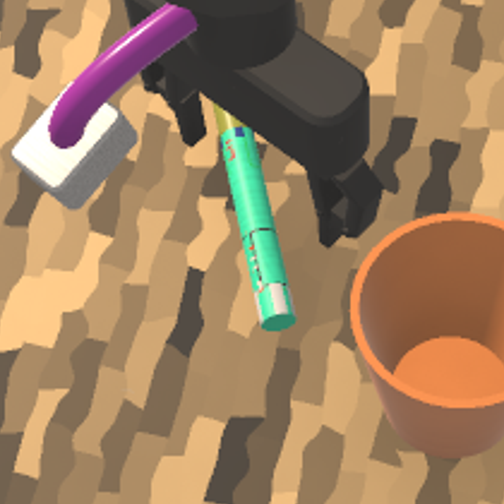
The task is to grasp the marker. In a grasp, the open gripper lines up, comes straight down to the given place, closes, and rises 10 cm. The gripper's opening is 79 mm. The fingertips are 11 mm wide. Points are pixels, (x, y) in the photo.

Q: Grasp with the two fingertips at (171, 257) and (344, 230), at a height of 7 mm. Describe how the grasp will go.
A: It's held firmly, and lifts cleanly.
